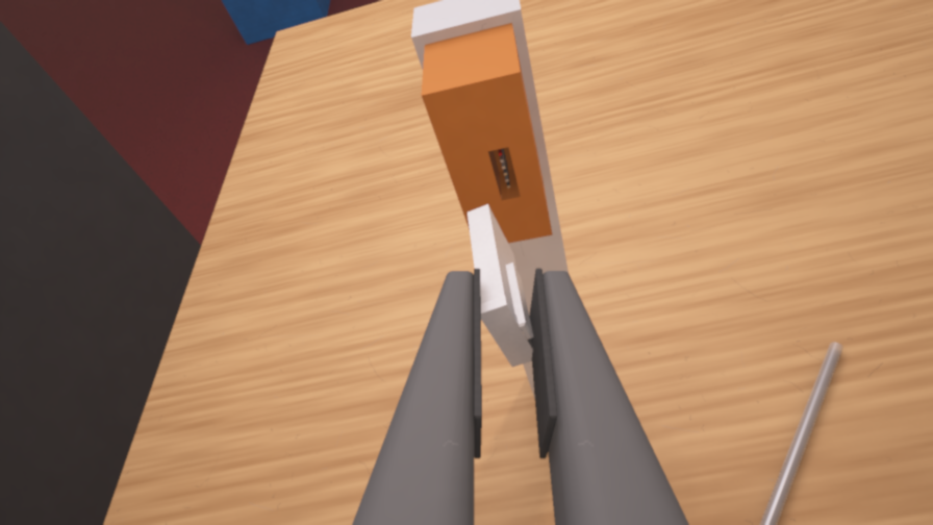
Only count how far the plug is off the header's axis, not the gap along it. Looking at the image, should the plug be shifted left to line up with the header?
No
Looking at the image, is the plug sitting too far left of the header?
Yes
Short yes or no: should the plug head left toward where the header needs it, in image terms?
No
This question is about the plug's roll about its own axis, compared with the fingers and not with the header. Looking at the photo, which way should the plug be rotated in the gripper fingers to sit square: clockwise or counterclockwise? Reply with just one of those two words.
clockwise
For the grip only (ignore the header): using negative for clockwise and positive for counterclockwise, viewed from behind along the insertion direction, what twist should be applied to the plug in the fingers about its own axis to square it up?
-23°
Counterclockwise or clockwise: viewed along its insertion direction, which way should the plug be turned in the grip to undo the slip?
It should be turned clockwise in the grip.
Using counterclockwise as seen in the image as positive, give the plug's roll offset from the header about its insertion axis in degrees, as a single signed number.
9
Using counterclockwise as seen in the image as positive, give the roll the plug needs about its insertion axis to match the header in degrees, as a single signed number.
-9
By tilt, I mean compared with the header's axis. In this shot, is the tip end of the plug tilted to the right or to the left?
It's tilted to the left.
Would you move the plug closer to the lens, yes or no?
No
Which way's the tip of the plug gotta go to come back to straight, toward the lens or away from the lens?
Toward
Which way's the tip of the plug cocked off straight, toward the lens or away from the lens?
Away
